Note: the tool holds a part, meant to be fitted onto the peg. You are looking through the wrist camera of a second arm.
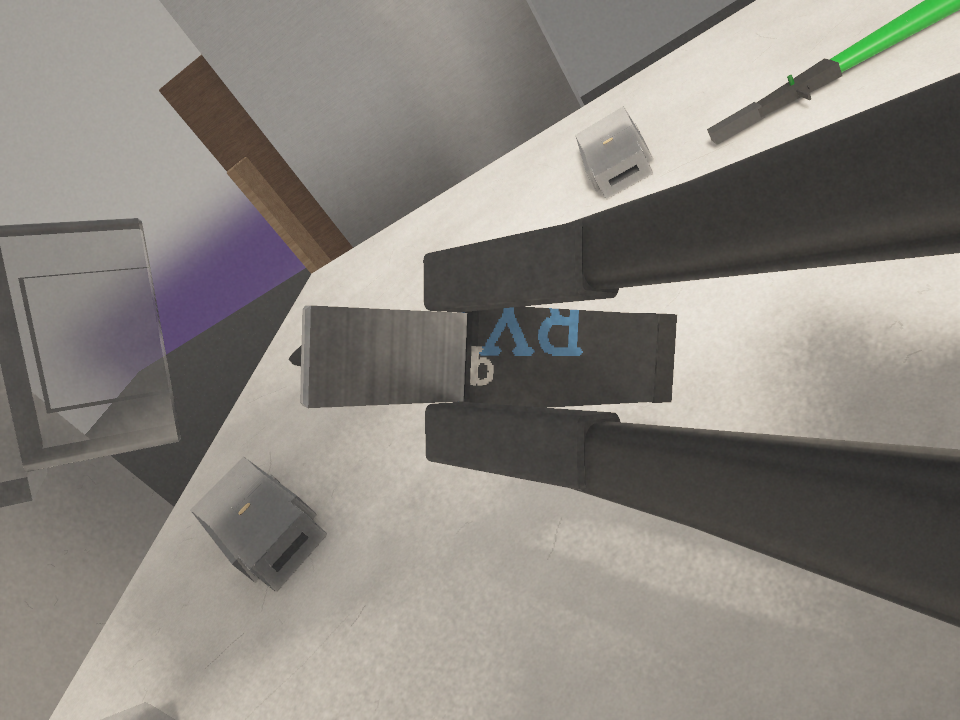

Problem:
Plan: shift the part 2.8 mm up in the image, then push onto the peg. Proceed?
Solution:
No. That move goes the wrong way. Tilt the part's back end 9° up in the image and 6° toward the camera, pivoting on its leading end. Move the part 2.8 mm down in the image. Then push it straight on.
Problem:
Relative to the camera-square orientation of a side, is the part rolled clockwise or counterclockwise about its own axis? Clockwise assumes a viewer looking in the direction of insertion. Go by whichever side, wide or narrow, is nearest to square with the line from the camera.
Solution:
clockwise
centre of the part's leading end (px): [160, 329]
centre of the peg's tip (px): [302, 356]
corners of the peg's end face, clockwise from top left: [302, 309], [305, 309], [302, 403], [300, 402]
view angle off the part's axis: 89°
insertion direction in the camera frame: [0.83, 0.00, 0.56]
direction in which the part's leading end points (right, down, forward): [0.88, -0.16, 0.45]
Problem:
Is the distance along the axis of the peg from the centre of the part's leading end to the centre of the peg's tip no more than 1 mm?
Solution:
no
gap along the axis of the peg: 15.3 mm
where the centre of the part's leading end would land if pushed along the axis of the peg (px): [302, 333]
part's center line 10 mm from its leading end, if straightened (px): [47, 327]
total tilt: 11°
